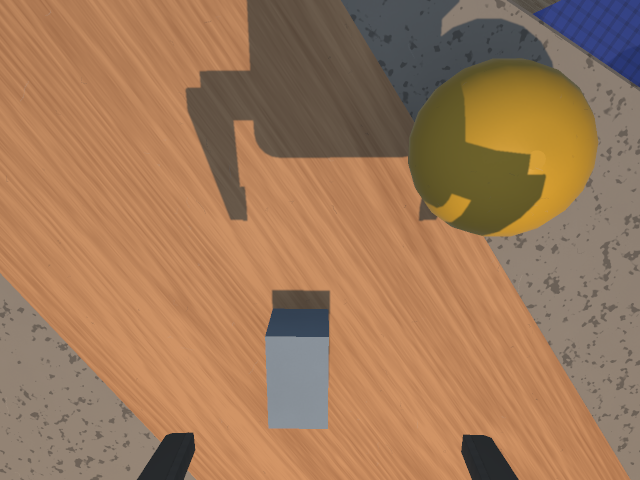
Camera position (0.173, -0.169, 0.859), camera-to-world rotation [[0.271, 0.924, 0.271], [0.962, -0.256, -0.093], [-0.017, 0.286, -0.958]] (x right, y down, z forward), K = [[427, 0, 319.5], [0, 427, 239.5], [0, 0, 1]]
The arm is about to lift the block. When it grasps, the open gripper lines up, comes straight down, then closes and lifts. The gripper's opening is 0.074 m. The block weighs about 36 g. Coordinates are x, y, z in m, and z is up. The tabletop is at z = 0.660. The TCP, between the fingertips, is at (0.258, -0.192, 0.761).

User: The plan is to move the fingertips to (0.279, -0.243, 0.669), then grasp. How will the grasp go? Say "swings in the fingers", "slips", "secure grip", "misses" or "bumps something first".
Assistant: bumps something first
